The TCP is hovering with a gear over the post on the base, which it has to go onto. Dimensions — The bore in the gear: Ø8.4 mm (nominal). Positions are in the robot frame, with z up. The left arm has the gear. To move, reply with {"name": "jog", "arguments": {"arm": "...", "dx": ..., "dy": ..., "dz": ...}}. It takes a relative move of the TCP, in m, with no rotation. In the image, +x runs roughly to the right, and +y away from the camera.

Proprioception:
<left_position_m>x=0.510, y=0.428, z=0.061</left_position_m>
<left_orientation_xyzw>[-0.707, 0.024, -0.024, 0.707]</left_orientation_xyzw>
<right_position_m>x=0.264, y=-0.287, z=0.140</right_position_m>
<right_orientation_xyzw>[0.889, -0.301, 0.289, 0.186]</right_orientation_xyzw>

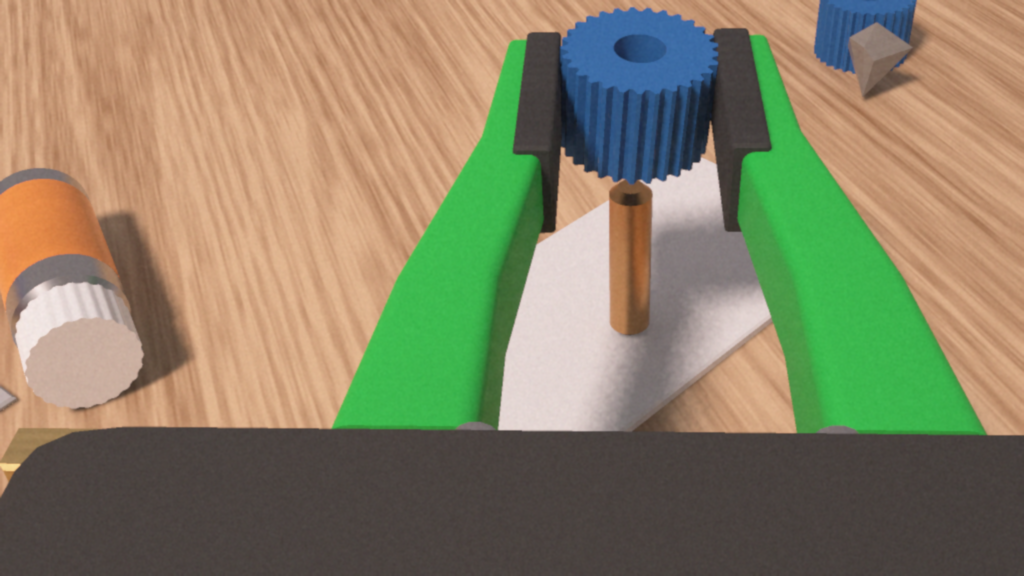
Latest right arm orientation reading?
[0.889, -0.301, 0.289, 0.186]
